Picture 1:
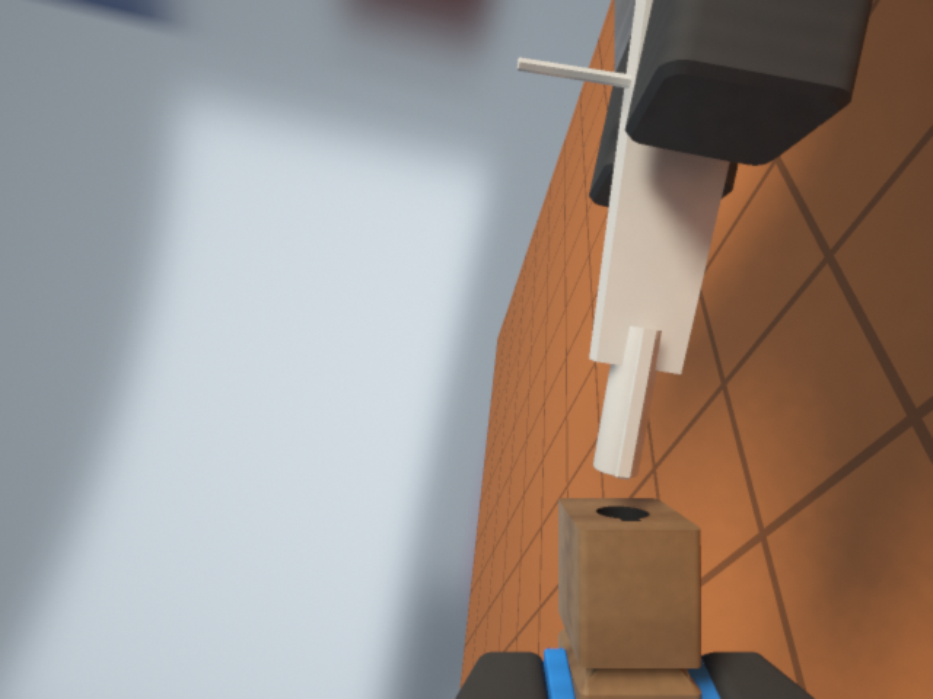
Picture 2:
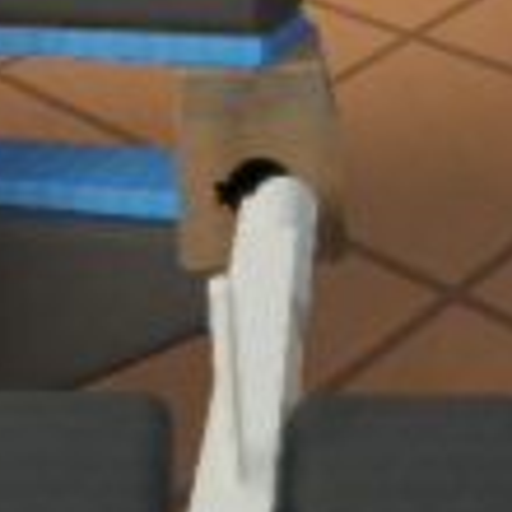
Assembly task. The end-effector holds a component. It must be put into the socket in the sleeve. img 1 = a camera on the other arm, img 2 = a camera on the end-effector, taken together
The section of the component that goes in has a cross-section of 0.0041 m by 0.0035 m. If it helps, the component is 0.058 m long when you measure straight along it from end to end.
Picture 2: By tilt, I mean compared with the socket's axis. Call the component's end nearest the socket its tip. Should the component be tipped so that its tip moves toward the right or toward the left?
Its tip should move toward the left.
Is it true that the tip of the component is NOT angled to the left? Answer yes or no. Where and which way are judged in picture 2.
yes
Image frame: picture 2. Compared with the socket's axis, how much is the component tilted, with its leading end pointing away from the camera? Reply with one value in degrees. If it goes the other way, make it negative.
-8
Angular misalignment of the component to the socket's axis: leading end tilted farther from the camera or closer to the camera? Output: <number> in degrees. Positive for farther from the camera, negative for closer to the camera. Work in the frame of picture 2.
-8
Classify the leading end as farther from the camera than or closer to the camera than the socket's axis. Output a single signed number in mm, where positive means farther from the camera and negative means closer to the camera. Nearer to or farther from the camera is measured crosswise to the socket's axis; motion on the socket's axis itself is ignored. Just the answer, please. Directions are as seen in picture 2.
0
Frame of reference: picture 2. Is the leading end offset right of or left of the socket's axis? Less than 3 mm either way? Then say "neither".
neither
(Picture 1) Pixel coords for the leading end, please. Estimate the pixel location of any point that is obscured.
(615, 470)
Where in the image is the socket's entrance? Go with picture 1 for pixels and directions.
(622, 512)
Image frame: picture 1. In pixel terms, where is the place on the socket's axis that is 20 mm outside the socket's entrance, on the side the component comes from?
(621, 251)
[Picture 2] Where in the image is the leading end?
(284, 205)
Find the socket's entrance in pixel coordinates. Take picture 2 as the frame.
(260, 191)
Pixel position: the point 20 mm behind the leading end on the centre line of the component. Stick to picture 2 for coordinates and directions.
(258, 430)
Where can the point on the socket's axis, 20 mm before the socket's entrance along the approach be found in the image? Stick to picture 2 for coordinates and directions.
(270, 341)
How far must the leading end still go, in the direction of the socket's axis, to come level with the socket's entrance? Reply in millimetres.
3 mm
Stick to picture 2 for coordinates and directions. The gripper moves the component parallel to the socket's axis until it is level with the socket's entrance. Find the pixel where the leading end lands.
(282, 187)
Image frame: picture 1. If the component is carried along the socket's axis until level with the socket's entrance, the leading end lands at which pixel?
(615, 508)
